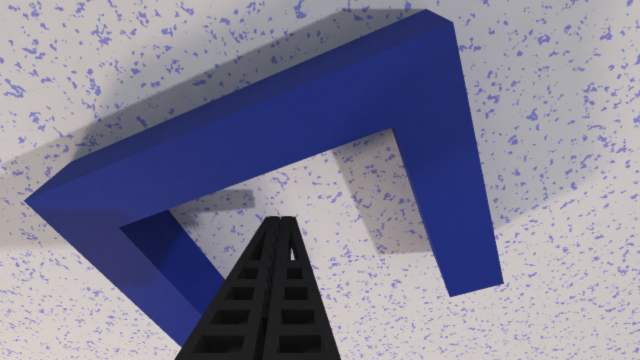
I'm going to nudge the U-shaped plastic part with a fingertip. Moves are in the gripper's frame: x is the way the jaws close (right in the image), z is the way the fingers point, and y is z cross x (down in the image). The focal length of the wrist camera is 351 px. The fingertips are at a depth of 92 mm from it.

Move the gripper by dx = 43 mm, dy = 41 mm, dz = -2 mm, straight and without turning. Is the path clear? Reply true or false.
true

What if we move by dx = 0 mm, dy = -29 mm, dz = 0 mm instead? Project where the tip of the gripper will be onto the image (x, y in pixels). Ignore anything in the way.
[273, 122]

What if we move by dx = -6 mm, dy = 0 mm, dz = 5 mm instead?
[260, 214]
